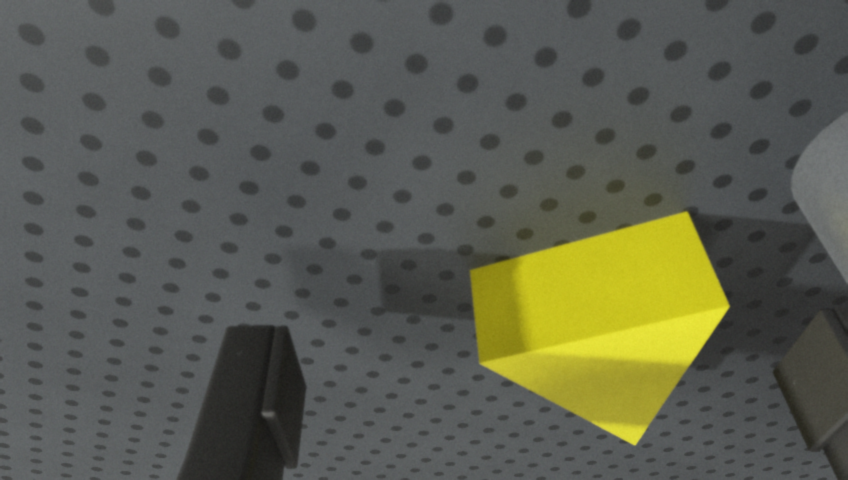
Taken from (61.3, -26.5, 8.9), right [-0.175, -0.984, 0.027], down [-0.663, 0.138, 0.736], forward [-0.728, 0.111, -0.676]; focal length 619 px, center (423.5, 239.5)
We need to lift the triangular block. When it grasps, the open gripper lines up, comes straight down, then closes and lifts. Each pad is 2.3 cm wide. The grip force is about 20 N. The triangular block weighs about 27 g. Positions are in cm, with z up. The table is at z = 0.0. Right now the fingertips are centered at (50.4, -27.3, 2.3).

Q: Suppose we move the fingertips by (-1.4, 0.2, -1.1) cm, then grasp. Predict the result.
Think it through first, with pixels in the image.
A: Open fingertips: (316, 348) and (749, 335)
Their height above the table: 1.2 cm
Way in: clear.
The fingers overlap it by 1.3 cm from their tips.
Width at the pads: 4.3 cm
Once gripped, the pads press on it head-on.
Weight: about 27 g
Center of mass: (600, 331), 0.4 cm horizontally from the middle of where it's gripped
The pads can hold that.
Answer: It's held firmly, and lifts cleanly.

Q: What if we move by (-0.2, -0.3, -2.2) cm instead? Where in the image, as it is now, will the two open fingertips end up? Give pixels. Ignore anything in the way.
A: (326, 274) and (765, 261)
